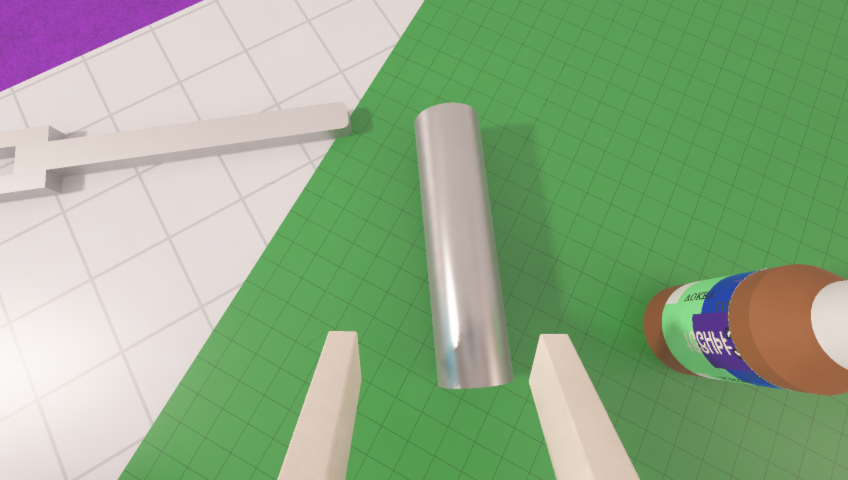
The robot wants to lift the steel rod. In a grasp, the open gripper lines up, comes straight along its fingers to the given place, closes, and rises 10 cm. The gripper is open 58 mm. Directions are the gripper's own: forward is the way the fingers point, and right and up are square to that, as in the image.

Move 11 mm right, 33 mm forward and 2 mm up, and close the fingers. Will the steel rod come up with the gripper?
No.

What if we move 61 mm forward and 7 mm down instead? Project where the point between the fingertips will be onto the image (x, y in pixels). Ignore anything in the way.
(439, 267)

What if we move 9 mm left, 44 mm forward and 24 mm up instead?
(420, 229)

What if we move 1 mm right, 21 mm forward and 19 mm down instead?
(444, 350)

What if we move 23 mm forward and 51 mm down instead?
(438, 397)
